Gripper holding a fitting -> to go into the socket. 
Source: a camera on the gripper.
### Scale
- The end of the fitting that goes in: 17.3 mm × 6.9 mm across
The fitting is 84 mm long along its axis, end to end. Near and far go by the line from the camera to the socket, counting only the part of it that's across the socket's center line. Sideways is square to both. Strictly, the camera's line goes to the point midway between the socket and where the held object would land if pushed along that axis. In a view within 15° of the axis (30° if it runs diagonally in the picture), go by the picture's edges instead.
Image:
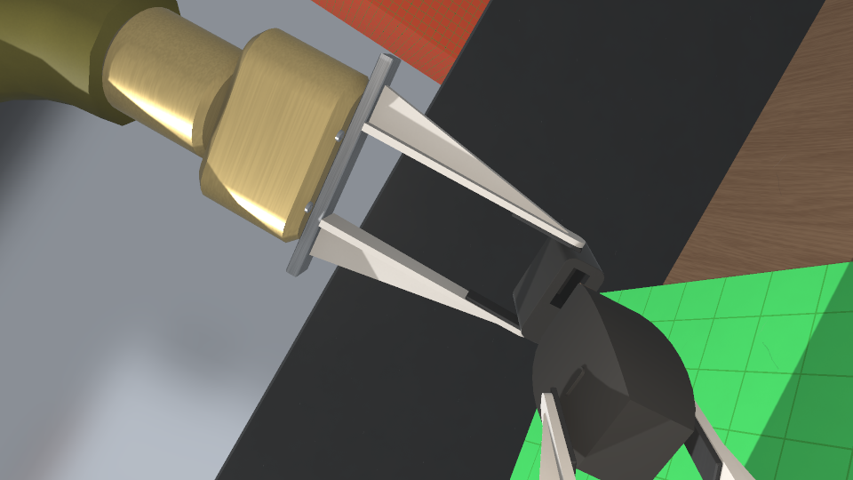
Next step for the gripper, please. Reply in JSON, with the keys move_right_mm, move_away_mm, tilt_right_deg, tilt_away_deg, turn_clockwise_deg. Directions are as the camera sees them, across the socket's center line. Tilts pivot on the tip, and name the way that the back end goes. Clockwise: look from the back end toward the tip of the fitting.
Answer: {"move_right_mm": 0.2, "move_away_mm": -0.2, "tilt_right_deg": 0, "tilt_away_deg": 1, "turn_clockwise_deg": 0}

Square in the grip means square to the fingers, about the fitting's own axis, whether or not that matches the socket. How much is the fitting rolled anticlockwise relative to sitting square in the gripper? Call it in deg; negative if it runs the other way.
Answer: -28
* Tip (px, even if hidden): (574, 303)
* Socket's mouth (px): (569, 289)
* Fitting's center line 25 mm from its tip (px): (588, 336)
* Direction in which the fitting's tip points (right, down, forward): [0.04, -0.36, 0.93]
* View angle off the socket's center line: 28 degrees
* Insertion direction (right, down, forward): [0.03, -0.37, 0.93]

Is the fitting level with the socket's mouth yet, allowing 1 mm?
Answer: No
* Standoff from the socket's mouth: 11.0 mm
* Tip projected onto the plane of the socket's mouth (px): (569, 290)
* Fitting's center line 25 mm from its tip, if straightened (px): (588, 336)
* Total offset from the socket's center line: 0.3 mm
